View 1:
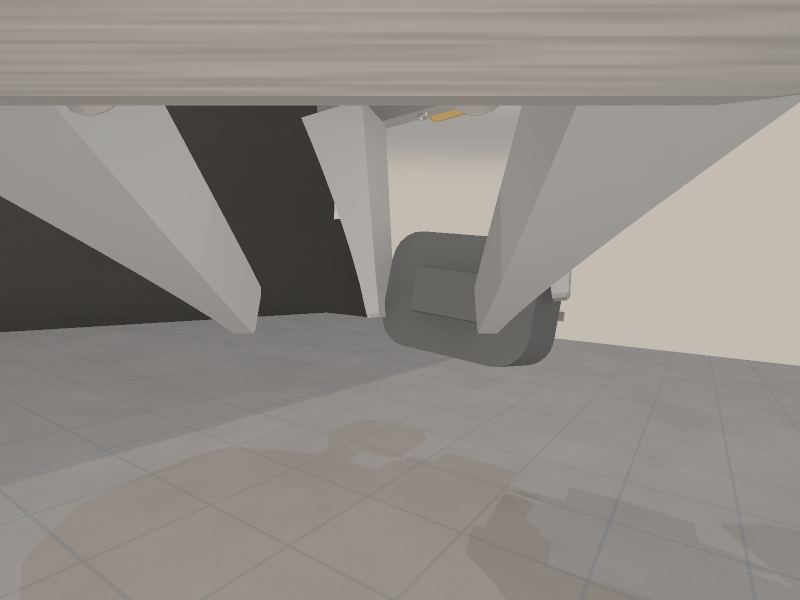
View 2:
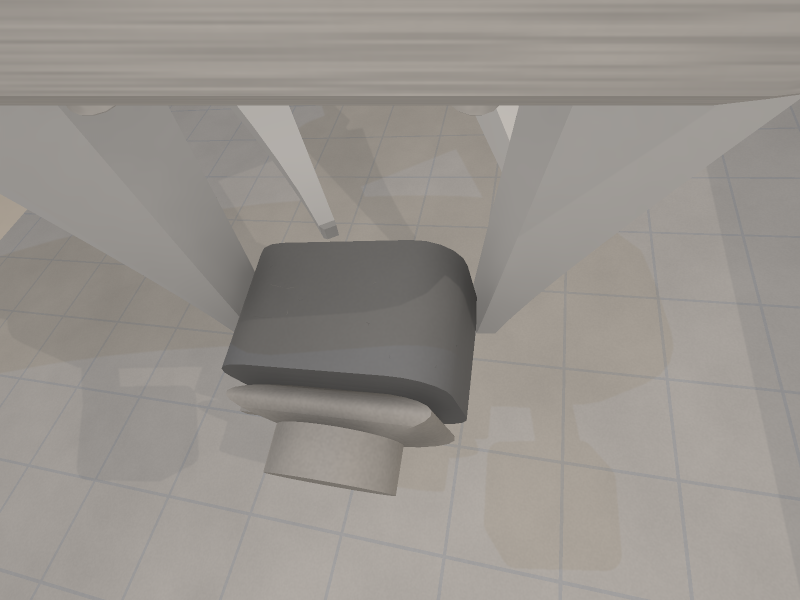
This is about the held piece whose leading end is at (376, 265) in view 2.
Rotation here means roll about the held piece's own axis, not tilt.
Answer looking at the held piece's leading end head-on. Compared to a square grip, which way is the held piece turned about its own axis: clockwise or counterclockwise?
Clockwise
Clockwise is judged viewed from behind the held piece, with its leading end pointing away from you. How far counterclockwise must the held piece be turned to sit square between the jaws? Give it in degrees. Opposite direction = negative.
-16
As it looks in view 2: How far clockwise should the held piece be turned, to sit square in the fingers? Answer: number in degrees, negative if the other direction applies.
16
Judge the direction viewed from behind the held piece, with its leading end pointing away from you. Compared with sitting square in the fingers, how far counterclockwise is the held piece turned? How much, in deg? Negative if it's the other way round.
16
